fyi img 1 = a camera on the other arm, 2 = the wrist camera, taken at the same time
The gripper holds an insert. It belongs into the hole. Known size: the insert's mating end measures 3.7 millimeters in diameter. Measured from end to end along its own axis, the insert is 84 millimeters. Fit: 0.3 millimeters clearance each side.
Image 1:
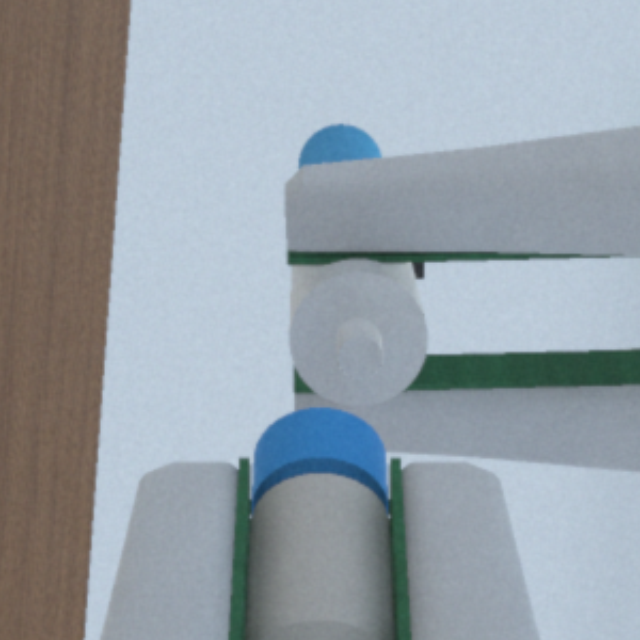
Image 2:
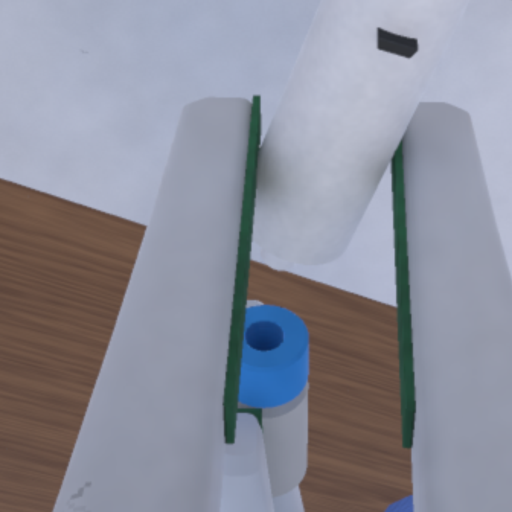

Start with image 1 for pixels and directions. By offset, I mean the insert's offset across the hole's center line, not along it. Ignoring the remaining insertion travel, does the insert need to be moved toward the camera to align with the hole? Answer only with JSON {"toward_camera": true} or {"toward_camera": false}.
{"toward_camera": true}

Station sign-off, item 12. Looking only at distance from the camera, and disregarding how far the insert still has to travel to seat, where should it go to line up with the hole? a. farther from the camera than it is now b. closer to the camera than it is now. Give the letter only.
b

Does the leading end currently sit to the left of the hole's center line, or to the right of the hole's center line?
Right

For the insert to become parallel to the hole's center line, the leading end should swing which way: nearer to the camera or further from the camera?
Further

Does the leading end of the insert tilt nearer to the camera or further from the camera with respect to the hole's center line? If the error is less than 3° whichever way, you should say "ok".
Nearer

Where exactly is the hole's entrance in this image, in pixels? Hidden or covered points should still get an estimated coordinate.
(320, 457)

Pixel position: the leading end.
(360, 357)

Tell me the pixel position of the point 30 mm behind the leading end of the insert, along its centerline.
(351, 269)

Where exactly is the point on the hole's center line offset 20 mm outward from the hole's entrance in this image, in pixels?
(320, 306)

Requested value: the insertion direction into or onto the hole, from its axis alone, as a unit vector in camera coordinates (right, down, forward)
[0.00, 0.60, -0.80]

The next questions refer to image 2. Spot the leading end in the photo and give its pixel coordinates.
(277, 257)

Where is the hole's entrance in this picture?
(264, 335)

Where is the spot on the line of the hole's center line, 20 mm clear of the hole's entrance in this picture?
(262, 197)

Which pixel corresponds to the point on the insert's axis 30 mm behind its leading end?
(386, 17)

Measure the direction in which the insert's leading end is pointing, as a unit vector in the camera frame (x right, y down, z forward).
[-0.33, 0.76, 0.56]

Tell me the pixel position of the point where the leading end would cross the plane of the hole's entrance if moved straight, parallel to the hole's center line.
(278, 358)

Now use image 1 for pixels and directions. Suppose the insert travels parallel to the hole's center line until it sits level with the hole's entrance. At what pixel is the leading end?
(364, 474)

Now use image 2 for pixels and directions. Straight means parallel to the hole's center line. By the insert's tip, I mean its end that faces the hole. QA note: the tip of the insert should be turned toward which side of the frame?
Right

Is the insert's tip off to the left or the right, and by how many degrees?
The left, 18°

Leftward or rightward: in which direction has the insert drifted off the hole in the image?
Rightward

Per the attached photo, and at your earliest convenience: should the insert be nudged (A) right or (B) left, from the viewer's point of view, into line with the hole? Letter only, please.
B
